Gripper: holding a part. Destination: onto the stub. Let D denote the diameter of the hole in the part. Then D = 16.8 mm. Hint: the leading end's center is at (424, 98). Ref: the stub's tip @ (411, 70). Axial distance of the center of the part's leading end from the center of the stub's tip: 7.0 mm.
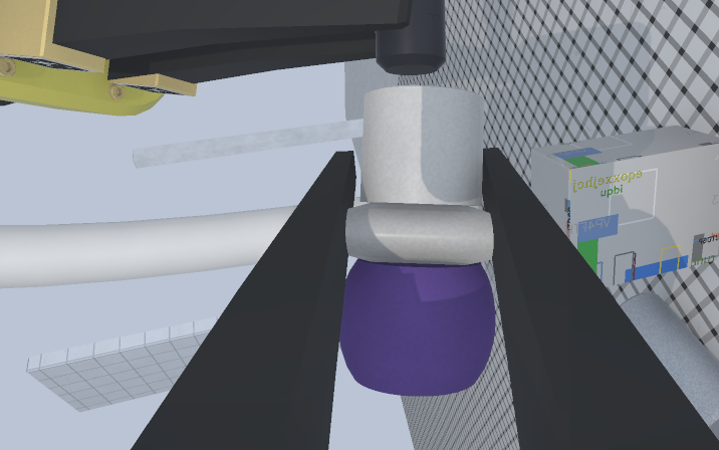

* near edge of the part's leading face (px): (425, 84)
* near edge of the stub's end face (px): (410, 64)
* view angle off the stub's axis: 79°
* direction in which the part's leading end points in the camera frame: [0.03, -1.00, 0.06]
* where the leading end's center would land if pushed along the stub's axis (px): (423, 67)
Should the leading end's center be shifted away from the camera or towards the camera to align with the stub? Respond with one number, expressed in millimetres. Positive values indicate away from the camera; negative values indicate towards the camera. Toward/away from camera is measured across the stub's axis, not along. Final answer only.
3
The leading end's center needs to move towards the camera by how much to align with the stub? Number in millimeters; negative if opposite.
-3
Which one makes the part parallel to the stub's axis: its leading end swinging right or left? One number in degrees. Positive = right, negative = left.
-3
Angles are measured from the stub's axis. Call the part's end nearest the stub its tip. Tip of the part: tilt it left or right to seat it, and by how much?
Left by 3°
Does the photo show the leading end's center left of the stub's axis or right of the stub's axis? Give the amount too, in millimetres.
right, 3 mm
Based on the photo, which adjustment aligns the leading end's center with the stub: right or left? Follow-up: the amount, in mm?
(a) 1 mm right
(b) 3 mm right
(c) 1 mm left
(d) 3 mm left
d
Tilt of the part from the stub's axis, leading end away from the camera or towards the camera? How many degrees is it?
away, 3°
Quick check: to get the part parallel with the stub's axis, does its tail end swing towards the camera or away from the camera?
away
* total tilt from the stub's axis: 4°
